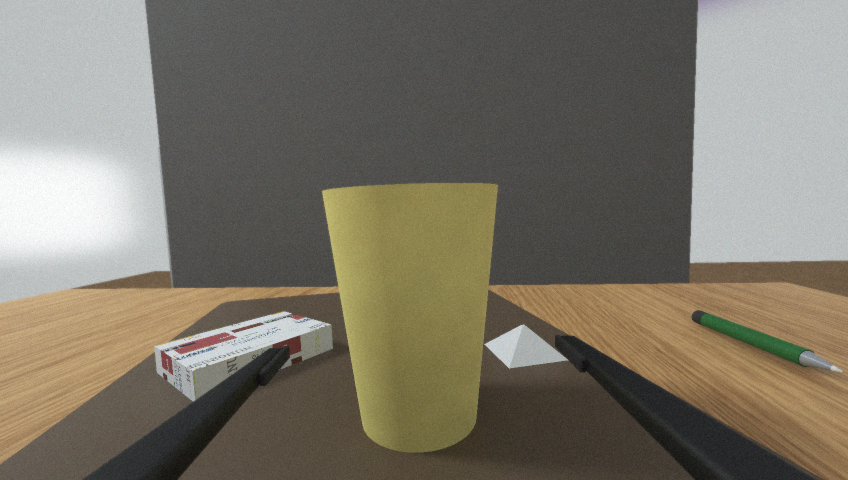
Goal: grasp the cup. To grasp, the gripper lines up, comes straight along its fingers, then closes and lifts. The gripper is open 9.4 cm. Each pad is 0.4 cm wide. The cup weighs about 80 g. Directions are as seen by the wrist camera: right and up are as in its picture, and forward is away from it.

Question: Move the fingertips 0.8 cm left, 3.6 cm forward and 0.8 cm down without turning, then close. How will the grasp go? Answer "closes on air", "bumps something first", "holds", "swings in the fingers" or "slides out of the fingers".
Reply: holds

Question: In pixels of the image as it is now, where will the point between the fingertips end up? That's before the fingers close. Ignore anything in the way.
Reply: (405, 339)

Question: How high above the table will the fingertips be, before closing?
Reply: 4.3 cm
